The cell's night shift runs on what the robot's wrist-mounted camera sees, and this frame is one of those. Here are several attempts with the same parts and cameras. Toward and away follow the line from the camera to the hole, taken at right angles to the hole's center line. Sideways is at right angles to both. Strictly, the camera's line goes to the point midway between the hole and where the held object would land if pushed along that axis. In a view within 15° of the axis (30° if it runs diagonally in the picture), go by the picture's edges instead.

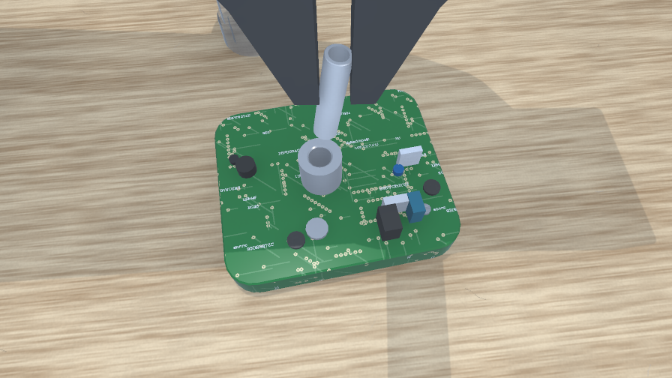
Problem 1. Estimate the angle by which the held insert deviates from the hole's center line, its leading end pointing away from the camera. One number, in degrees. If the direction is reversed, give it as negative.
1

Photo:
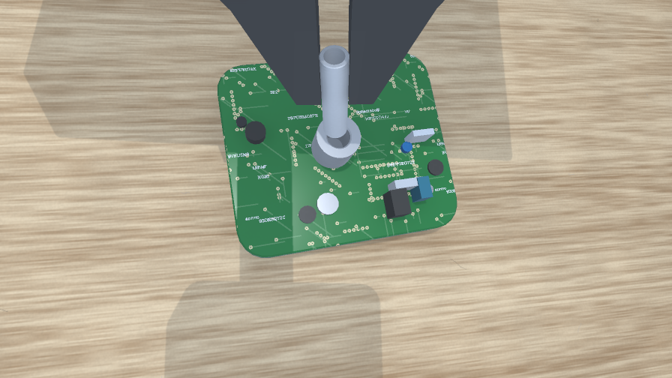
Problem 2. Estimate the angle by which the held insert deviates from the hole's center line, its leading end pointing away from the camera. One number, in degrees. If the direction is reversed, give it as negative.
-7

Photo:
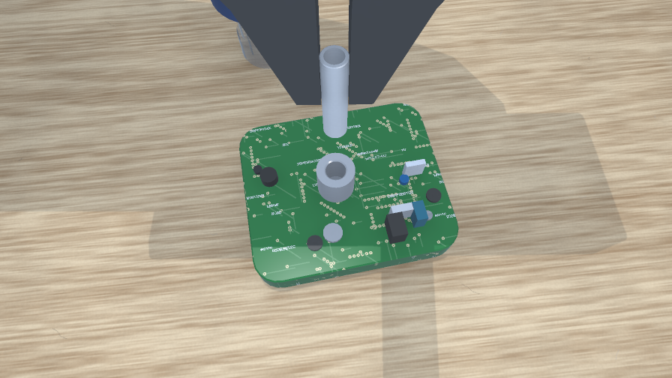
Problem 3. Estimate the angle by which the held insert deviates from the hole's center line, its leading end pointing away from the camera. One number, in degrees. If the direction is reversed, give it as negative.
0

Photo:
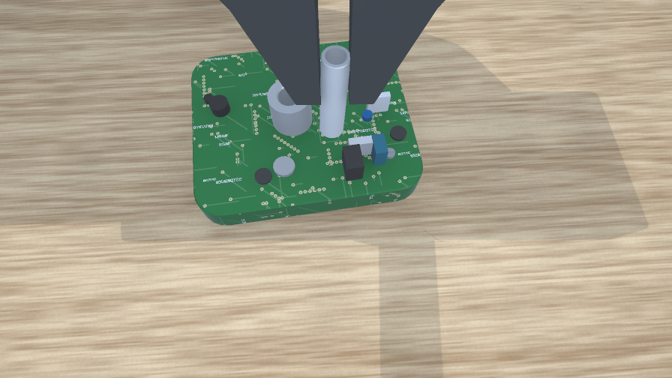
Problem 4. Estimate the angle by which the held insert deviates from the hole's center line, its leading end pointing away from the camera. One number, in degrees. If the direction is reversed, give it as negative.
0

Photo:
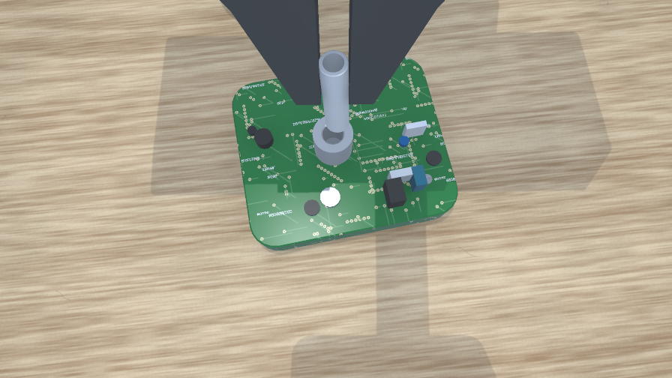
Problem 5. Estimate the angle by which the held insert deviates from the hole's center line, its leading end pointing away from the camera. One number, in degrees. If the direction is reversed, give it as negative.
-2

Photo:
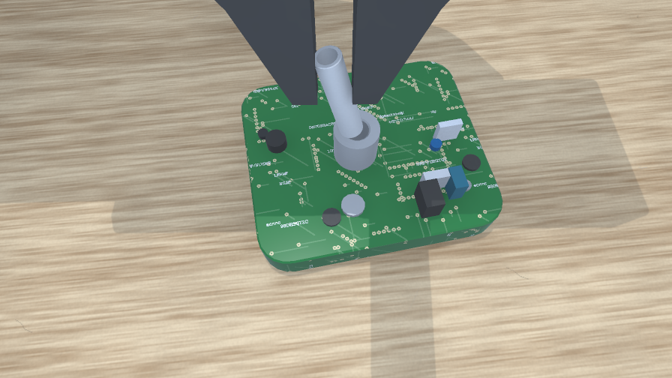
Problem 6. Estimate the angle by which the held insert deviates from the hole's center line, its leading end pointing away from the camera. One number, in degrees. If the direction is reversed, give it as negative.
1

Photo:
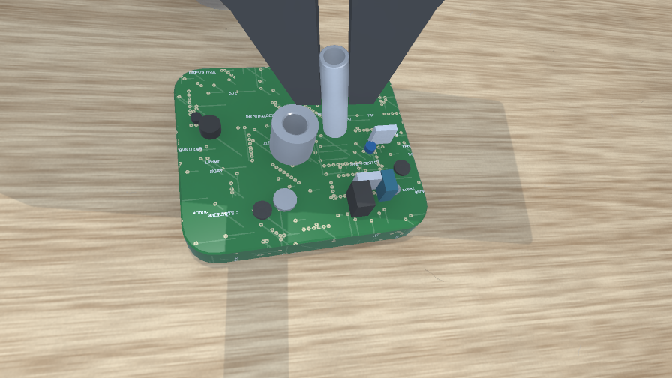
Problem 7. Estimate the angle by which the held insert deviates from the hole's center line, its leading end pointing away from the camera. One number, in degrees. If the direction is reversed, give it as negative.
3

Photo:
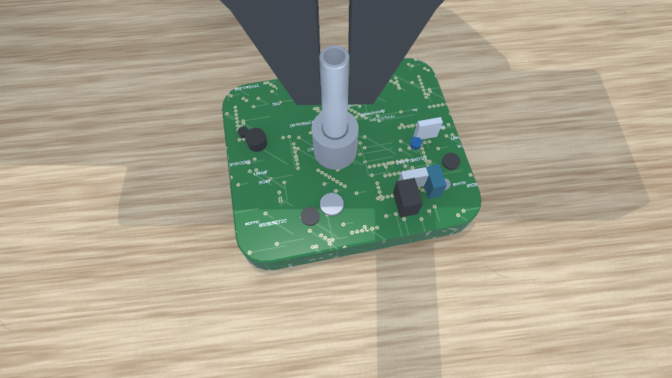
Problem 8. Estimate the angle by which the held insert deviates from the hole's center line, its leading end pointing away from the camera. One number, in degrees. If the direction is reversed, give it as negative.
0
